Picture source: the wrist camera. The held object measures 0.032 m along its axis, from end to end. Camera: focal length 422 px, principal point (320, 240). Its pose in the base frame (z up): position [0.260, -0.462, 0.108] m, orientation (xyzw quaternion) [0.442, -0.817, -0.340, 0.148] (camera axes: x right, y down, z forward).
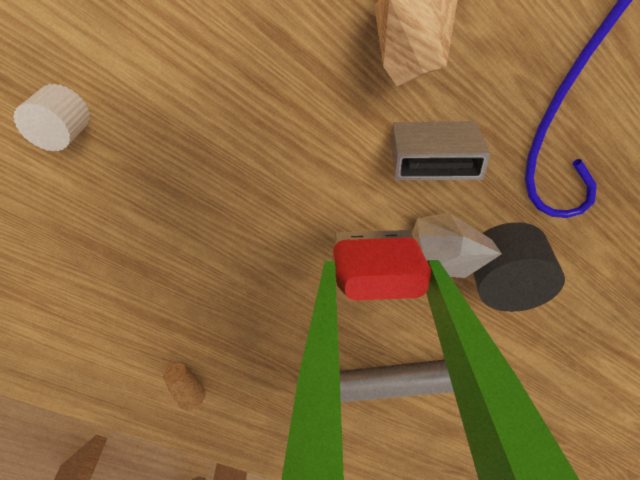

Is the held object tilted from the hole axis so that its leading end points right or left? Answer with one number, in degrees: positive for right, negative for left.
-9
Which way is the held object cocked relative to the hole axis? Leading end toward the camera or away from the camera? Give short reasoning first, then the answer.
If it were straight, the held object would be seen about 43° from end-on
It's seen about 30° from end-on
Its back end leans 43 - 30 = 13° toward the camera, so its leading end points away from the camera
Final answer: Away
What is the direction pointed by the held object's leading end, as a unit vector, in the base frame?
[-0.15, 0.22, -0.96]
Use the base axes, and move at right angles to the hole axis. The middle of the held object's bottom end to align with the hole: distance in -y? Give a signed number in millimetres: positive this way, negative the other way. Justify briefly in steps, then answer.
Move right ≈ 28.9 mm, along [-0.35, -0.94, 0.00]
Move away from the camera ≈ -16.8 mm, along [-0.94, 0.35, 0.00]
y: 28.9 × -0.94 + -16.8 × 0.35 = -33.0 mm
Final answer: 33.0
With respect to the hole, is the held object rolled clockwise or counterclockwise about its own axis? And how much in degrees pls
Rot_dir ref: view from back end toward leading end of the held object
1 degree clockwise
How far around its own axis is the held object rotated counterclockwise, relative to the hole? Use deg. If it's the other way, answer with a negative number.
-1
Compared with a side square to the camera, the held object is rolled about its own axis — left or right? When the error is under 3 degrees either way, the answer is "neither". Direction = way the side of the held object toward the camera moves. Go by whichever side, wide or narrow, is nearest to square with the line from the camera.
Right
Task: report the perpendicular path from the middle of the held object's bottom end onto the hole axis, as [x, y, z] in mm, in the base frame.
[5.7, -33.0, 0.0]
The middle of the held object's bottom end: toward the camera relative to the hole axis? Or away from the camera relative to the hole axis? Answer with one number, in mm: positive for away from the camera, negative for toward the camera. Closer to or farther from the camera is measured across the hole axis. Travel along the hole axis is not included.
16.8
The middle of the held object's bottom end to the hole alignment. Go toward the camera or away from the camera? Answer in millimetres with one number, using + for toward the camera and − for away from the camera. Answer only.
16.8
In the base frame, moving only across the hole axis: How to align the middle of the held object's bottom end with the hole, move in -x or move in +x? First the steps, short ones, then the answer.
Move right ≈ 28.9 mm, along [-0.35, -0.94, 0.00]
Move away from the camera ≈ -16.8 mm, along [-0.94, 0.35, 0.00]
x: 28.9 × -0.35 + -16.8 × -0.94 = 5.7 mm
Final answer: +x
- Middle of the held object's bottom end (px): (372, 239)
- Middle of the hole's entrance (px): (441, 167)
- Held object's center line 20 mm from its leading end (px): (380, 267)
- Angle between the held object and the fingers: 5 degrees
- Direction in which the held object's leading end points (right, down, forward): [-0.04, -0.48, 0.87]
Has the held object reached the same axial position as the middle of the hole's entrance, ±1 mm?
No
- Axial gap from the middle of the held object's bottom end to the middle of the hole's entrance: 15.5 mm
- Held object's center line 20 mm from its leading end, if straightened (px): (374, 278)
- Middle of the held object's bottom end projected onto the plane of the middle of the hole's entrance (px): (371, 213)
